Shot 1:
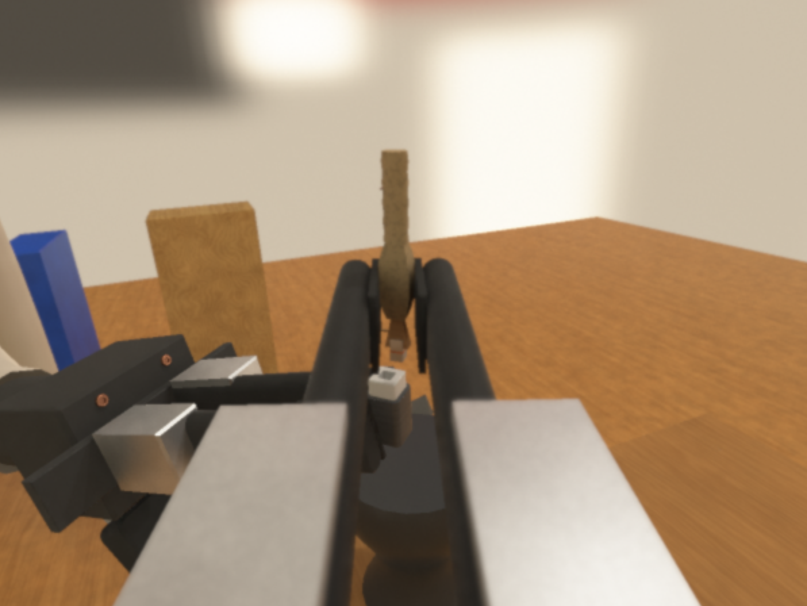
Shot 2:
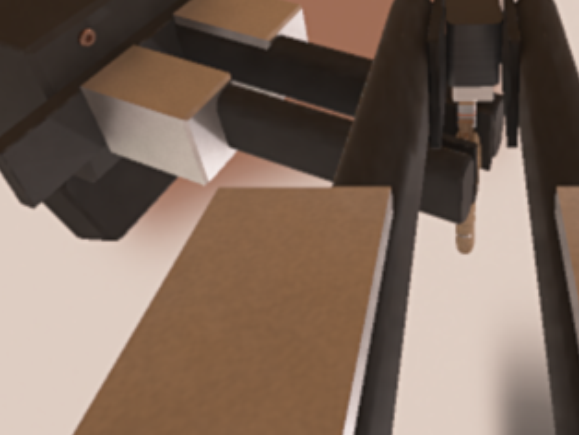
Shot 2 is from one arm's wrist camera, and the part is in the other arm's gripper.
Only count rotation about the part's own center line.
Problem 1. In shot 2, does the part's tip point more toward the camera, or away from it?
toward
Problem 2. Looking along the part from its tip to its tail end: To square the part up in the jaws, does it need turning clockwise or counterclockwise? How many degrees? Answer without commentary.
clockwise, 18 degrees
